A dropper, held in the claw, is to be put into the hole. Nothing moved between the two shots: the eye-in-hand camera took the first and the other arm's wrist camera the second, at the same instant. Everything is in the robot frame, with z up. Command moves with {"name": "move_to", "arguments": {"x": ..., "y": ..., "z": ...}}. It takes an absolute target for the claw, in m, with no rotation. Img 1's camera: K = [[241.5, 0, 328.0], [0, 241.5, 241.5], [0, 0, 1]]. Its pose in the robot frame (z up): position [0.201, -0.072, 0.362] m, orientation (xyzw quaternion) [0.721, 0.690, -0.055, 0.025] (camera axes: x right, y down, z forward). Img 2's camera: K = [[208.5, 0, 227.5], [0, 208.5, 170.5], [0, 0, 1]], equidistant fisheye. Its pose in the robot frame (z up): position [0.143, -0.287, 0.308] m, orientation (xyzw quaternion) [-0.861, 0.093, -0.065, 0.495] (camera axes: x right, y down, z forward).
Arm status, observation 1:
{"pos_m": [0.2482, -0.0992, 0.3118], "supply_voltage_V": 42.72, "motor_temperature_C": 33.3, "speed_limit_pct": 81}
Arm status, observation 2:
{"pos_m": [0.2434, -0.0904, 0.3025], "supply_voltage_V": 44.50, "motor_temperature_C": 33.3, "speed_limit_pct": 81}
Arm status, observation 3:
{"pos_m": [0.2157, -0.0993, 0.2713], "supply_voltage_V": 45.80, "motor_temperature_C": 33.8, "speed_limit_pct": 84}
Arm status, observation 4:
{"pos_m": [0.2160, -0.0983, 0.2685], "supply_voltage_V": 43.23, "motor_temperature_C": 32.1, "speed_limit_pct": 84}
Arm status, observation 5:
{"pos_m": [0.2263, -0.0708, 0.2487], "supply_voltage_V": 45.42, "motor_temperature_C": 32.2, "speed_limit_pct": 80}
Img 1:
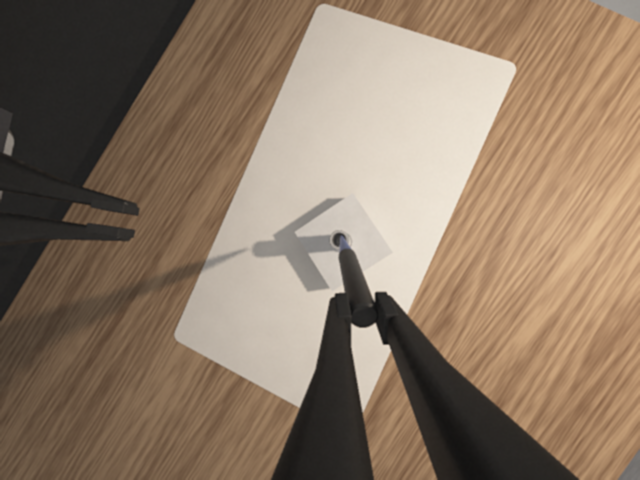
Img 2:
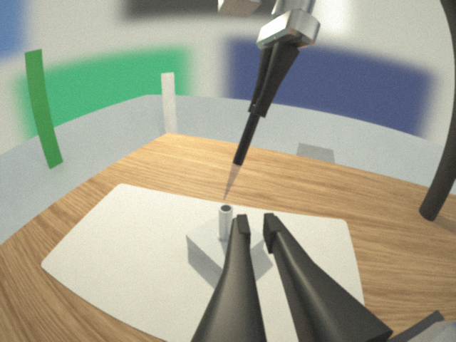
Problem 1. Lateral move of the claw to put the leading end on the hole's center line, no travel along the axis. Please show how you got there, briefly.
Now at [0.2263, -0.0708, 0.2487]
Move by [0.0019, -0.0030, 0.0000]
x: 0.2263 + 0.0019 = 0.2282
y: -0.0708 - 0.0030 = -0.0738
z: 0.2487 + 0.0000 = 0.2487
Answer: {"name": "move_to", "arguments": {"x": 0.2282, "y": -0.0738, "z": 0.2487}}
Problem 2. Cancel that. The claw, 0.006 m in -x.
{"name": "move_to", "arguments": {"x": 0.2203, "y": -0.0708, "z": 0.2487}}
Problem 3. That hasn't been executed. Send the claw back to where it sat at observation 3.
{"name": "move_to", "arguments": {"x": 0.2157, "y": -0.0993, "z": 0.2713}}
